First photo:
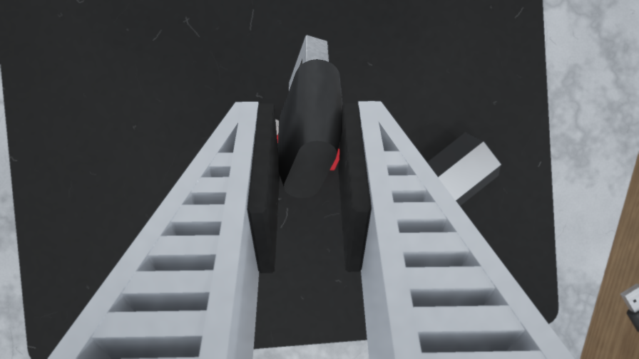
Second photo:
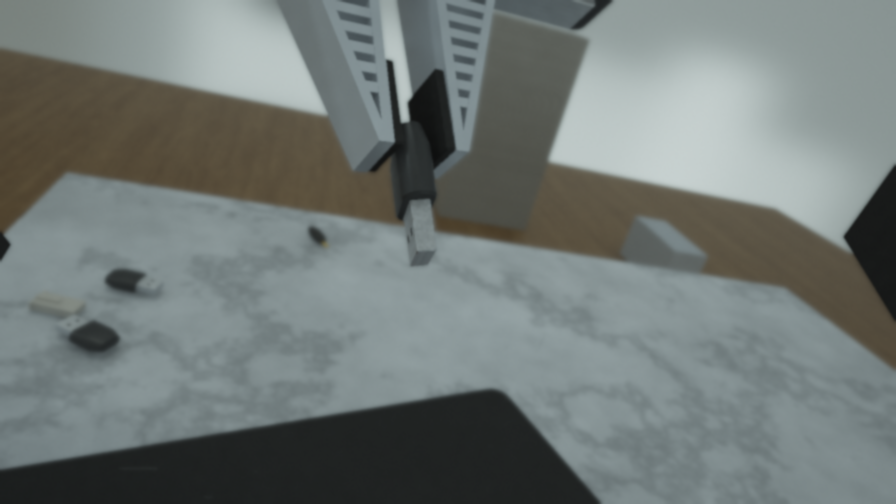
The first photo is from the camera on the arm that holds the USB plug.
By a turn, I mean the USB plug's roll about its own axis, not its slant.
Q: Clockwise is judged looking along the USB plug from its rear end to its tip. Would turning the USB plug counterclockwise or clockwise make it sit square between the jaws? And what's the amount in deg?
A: 18.5° counterclockwise
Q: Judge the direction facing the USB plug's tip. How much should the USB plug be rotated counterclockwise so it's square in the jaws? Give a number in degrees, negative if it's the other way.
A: -18.5
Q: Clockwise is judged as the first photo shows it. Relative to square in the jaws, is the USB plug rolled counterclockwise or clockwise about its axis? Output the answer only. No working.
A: clockwise
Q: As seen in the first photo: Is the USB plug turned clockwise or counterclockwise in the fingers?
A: clockwise
